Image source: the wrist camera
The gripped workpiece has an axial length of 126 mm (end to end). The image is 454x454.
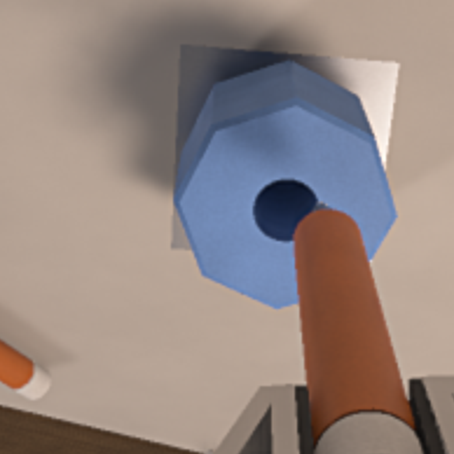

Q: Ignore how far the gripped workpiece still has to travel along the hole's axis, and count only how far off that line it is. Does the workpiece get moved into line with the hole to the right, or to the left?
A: left

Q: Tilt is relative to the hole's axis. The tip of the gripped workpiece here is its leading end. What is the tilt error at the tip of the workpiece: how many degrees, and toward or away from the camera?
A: 2.7° away from the camera

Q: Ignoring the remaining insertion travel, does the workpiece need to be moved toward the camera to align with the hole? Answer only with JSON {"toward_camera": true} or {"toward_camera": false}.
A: {"toward_camera": false}
